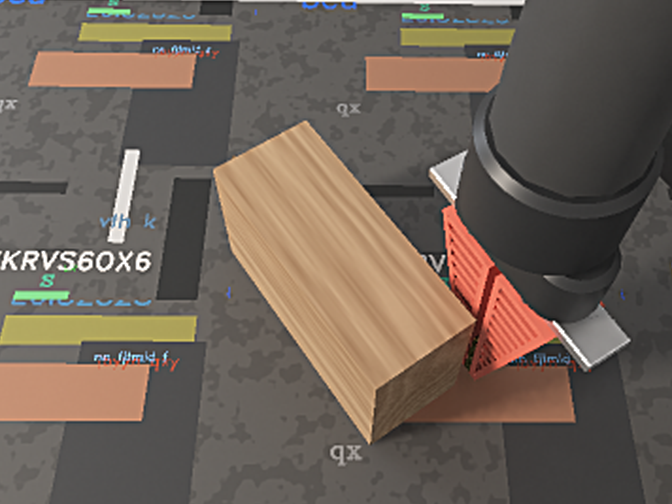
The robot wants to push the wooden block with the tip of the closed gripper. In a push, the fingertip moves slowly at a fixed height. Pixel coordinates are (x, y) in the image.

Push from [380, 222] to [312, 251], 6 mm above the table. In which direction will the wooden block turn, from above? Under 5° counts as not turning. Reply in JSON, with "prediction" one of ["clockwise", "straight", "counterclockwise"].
{"prediction": "counterclockwise"}

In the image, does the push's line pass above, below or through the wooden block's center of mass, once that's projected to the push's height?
Above it

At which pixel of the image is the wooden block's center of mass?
[337, 281]
